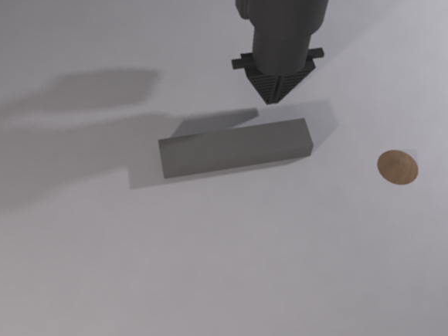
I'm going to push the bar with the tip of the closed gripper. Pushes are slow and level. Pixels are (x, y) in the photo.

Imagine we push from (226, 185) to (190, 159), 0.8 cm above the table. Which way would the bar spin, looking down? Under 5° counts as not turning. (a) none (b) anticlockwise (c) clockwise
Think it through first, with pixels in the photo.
In the photo, it goes mostly left.
The center of mass is at (235, 148).
The push's line passes below the center of mass.
Pushing left, below the center of mass, turns it clockwise.
Answer: c
